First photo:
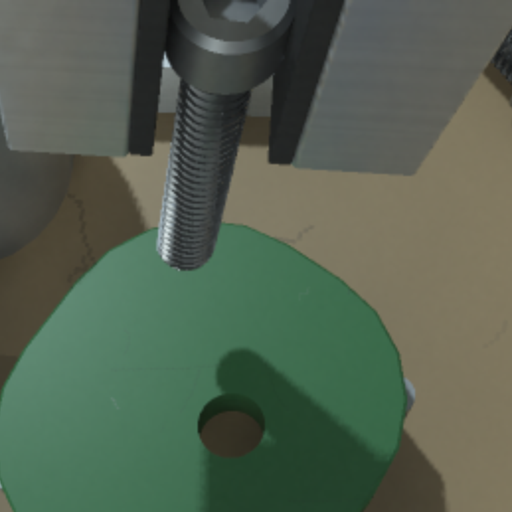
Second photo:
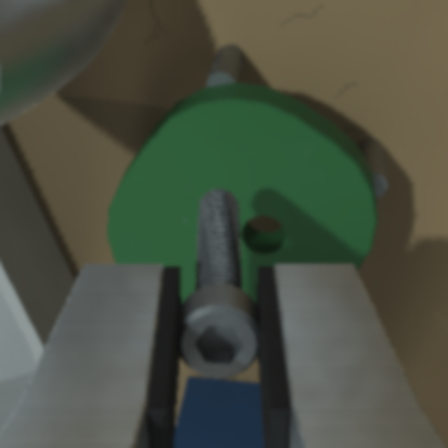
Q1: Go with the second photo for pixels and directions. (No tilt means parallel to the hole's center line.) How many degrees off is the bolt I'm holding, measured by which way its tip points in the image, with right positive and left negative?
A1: -6°
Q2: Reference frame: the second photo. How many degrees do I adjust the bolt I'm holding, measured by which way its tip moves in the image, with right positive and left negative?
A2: 6°
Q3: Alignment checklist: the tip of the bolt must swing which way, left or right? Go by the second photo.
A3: right
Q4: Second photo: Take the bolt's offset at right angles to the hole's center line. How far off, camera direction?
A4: 13 mm too close to the camera.
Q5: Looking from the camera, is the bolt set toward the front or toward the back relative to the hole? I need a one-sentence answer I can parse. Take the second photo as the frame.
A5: It is set toward the front.
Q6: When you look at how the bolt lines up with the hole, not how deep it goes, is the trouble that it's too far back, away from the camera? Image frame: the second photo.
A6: No
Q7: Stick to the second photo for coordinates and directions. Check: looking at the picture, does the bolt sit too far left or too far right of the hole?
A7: Too far left
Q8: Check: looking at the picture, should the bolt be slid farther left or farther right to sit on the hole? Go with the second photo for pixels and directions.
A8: Farther right
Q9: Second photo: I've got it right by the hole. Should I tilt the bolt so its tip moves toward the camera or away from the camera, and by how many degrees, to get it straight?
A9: Tip toward the camera, 6°
